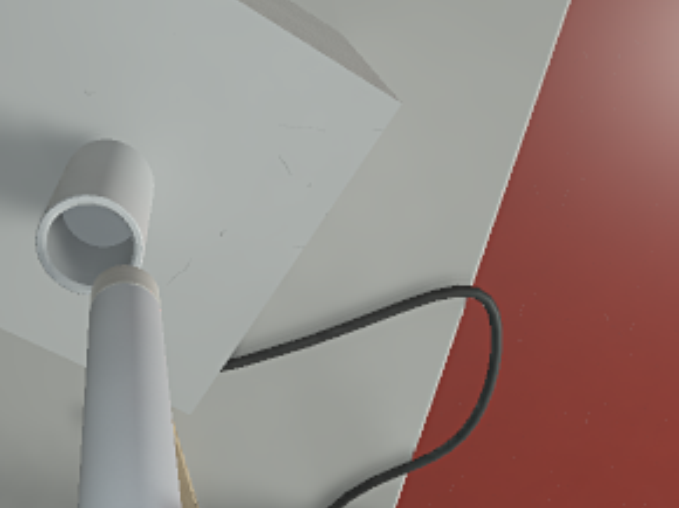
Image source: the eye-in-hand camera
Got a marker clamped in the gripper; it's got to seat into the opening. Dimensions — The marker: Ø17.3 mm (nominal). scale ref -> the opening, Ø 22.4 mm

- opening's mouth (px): (89, 247)
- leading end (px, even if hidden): (125, 294)
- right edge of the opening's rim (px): (132, 258)
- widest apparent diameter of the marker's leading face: 60 px
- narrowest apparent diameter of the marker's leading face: 54 px
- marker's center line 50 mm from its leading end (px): (127, 407)
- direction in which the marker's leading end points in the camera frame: [-0.09, -0.54, 0.84]
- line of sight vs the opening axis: 25 degrees
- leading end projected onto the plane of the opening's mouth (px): (127, 279)
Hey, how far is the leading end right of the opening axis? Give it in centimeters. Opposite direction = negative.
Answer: 1.14
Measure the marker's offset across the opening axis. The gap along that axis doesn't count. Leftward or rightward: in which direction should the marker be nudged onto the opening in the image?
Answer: Leftward
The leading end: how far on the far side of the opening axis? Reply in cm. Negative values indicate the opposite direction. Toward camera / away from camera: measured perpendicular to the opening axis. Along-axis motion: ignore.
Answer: 0.60
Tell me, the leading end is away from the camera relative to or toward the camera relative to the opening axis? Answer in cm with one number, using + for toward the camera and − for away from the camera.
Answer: -0.60
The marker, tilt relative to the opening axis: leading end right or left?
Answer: left
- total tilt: 5 degrees
